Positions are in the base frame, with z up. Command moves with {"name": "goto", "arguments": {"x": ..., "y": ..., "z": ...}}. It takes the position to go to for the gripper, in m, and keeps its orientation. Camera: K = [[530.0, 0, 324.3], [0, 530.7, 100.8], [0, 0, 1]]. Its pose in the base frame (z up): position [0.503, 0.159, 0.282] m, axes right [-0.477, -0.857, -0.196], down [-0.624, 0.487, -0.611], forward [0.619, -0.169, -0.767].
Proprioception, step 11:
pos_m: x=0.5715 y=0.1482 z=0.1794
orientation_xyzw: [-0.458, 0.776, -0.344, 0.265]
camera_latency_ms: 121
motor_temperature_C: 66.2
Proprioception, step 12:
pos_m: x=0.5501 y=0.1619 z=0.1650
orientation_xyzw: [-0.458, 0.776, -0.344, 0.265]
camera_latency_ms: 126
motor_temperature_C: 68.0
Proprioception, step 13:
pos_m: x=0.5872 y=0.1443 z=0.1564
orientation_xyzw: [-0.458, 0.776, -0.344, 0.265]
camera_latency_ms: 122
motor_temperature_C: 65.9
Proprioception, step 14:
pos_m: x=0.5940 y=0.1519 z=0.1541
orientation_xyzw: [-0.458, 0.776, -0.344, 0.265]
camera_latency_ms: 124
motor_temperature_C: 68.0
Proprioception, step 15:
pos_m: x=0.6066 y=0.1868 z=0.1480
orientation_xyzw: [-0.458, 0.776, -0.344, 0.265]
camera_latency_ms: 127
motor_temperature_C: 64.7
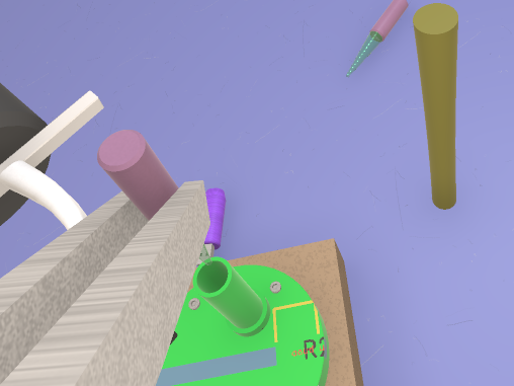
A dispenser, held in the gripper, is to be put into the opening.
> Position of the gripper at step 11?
x=0.5715 y=0.1482 z=0.1794
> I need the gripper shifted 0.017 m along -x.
{"name": "goto", "arguments": {"x": 0.5896, "y": 0.1868, "z": 0.1480}}
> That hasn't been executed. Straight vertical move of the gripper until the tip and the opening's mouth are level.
{"name": "goto", "arguments": {"x": 0.6066, "y": 0.1868, "z": 0.1344}}
